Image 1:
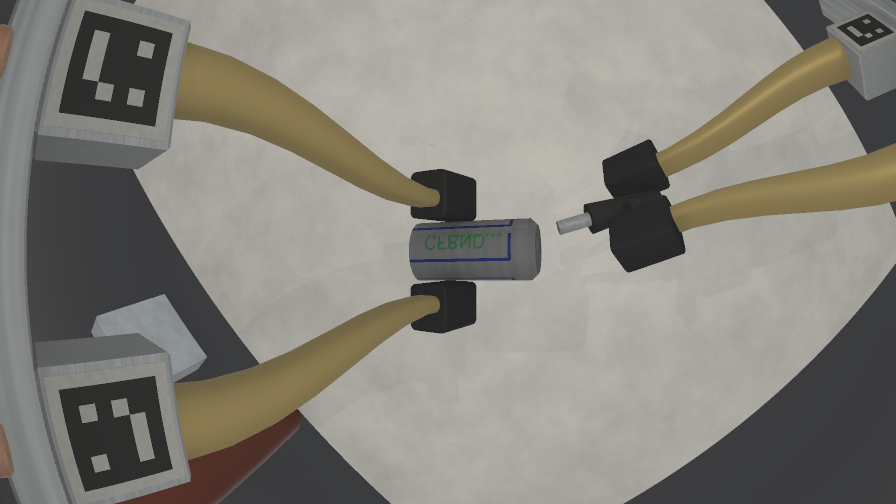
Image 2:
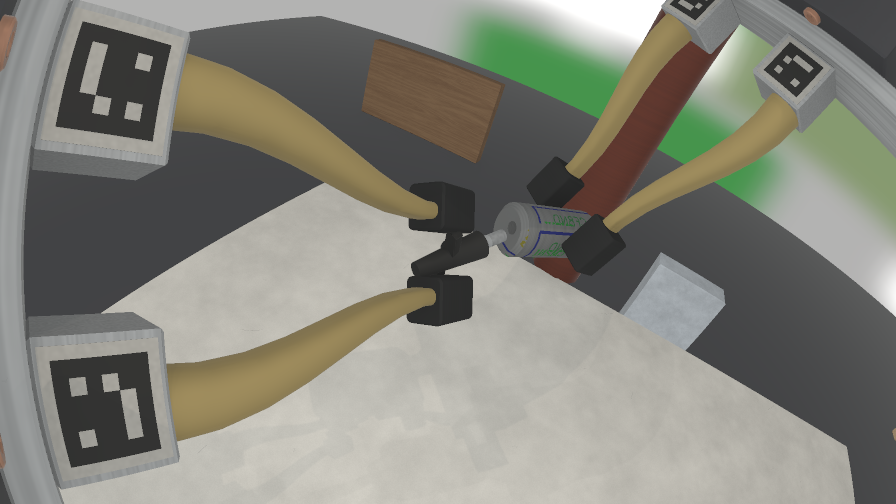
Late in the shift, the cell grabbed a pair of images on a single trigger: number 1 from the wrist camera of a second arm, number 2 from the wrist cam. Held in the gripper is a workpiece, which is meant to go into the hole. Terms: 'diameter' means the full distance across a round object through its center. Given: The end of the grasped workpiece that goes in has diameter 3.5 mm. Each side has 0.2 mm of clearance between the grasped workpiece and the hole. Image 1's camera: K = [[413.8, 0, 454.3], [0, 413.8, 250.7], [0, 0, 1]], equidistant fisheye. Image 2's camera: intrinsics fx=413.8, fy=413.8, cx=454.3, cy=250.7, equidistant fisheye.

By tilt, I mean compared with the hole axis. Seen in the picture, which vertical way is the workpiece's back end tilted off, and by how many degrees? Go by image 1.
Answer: Up, 15°
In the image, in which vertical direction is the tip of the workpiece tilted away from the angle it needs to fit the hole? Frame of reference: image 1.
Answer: Down
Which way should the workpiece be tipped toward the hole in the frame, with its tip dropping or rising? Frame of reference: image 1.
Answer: rising
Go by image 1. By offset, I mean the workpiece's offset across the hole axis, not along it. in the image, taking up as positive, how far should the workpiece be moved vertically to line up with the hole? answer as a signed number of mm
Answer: -3.6 mm
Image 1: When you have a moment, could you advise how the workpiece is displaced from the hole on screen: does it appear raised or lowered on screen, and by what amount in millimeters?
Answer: Raised, 3.6 mm
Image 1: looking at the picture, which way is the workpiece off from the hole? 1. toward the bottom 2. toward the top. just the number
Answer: 2
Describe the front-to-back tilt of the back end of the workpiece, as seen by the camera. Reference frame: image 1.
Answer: Leaning away from the camera
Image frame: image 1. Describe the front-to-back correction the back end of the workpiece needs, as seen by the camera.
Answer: Leaning toward the camera
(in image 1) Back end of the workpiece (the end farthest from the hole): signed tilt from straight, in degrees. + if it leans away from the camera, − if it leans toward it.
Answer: 14°
